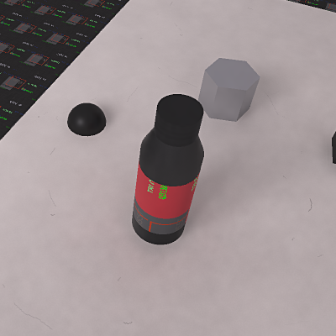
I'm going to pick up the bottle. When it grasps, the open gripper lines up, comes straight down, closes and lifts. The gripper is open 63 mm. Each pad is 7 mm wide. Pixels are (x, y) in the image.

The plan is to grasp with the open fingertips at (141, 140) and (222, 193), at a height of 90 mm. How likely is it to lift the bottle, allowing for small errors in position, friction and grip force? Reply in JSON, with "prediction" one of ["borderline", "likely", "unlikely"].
{"prediction": "borderline"}
